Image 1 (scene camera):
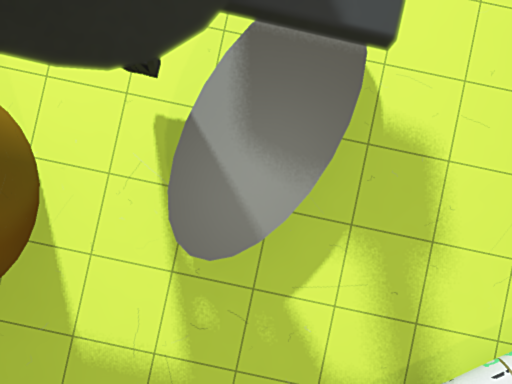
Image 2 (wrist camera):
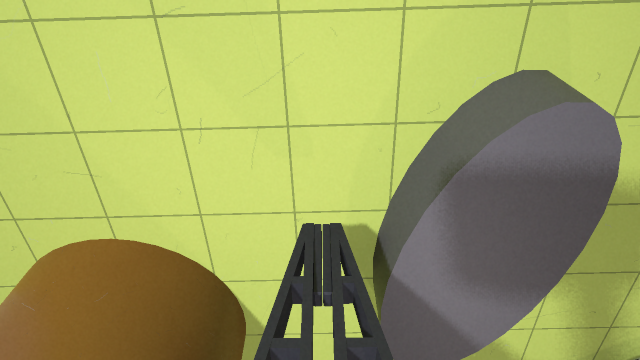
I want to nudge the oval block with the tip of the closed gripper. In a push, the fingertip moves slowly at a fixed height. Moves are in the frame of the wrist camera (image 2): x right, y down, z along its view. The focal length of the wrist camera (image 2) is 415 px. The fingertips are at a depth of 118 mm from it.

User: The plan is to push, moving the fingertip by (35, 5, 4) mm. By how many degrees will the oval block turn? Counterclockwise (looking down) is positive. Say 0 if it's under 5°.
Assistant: 0
